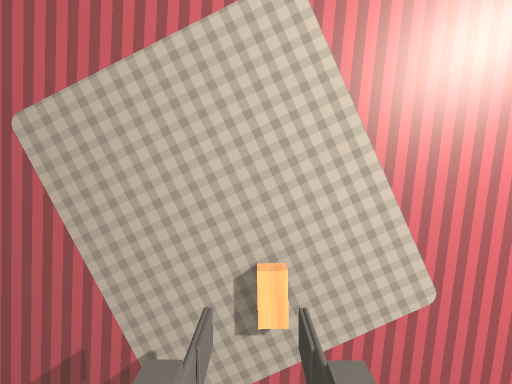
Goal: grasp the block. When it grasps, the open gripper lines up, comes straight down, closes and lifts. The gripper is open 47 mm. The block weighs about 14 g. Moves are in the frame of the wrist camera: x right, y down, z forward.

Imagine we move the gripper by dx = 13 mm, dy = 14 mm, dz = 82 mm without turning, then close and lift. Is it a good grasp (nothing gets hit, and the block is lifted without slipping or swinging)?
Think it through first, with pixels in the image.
Open fingertips: (242, 295) and (298, 296)
Their height above the table: 12 mm
Way in: clear.
The fingers overlap it by 7 mm from their tips.
Width at the pads: 24 mm
Once gripped, the pads press on it head-on.
Weight: about 14 g
Center of mass: (272, 295), 1 mm horizontally from the middle of where it's gripped
The pads can hold that.
Answer: Yes.

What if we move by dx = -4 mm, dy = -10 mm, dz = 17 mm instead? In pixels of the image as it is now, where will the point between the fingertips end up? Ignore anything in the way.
(249, 296)

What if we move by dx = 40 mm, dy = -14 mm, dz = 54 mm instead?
(309, 273)

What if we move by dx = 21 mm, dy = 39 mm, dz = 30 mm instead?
(287, 363)

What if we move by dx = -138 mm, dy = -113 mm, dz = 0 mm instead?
(4, 120)
